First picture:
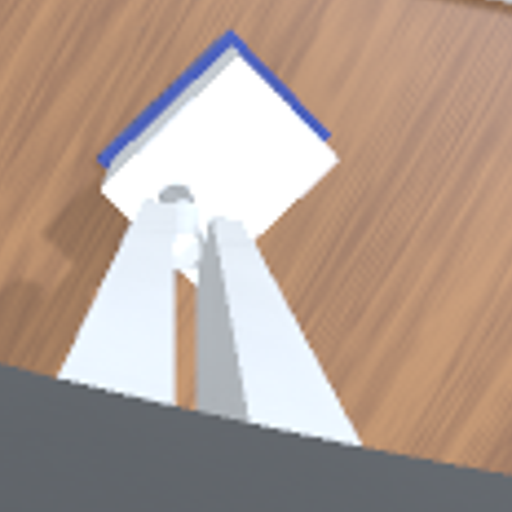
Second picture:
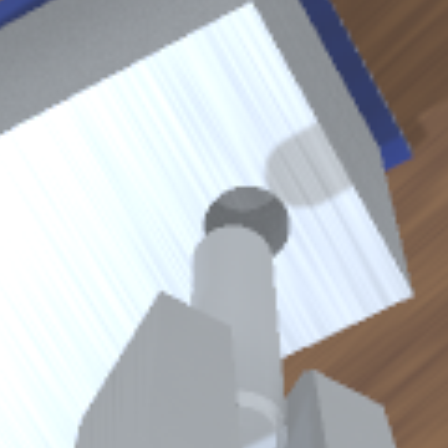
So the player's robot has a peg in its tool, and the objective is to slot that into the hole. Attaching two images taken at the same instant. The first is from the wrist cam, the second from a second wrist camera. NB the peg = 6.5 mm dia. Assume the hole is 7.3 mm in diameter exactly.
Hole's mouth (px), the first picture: (175, 200)
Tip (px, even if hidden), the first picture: (184, 215)
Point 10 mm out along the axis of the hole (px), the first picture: (175, 210)
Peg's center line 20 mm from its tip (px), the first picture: (184, 238)
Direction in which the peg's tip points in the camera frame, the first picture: [0.00, -0.14, 0.99]
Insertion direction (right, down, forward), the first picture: [0.00, -0.14, 0.99]
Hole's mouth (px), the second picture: (246, 226)
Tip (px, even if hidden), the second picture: (232, 259)
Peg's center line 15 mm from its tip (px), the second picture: (235, 337)
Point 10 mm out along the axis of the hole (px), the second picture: (249, 272)
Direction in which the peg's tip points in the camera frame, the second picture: [0.08, -0.41, 0.91]
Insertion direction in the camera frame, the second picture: [0.08, -0.41, 0.91]
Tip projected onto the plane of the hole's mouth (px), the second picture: (230, 212)
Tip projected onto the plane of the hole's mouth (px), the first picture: (184, 204)
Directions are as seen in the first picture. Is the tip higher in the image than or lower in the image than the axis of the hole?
Lower
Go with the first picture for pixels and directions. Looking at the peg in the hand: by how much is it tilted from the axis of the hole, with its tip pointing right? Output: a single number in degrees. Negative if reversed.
0
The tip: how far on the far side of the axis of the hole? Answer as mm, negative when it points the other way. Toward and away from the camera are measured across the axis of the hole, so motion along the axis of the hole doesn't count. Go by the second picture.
-1
